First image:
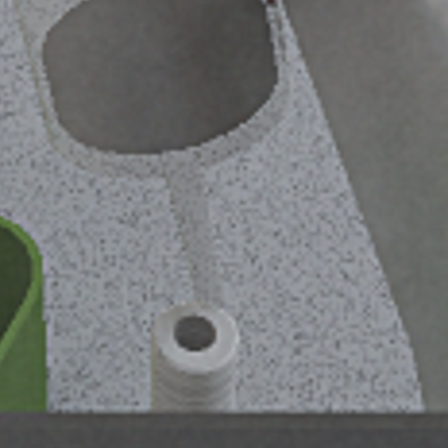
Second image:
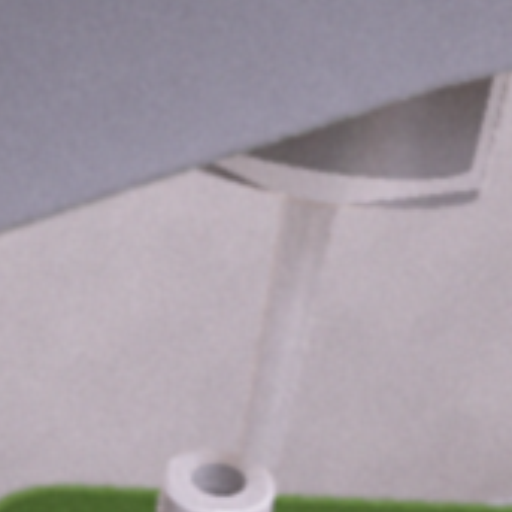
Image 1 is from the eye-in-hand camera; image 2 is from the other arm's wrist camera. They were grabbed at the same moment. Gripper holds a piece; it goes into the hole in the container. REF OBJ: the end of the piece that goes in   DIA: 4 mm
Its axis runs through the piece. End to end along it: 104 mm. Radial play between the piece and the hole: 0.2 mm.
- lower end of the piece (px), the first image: [212, 299]
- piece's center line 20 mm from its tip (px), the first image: [175, 132]
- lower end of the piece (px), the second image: [256, 461]
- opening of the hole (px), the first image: [194, 333]
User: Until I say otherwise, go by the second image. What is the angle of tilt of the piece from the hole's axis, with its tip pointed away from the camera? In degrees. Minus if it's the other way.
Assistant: -14.3
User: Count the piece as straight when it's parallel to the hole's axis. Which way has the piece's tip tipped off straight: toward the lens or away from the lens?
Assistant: Toward the lens, by 14.3°.
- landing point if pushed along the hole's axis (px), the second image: [252, 488]
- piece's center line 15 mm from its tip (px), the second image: [294, 275]
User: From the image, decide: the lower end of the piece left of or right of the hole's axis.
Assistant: right
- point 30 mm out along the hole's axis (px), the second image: [276, 131]
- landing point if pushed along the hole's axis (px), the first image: [211, 317]
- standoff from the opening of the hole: 3 mm
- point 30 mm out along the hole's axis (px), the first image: [203, 104]
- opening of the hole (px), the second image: [218, 479]
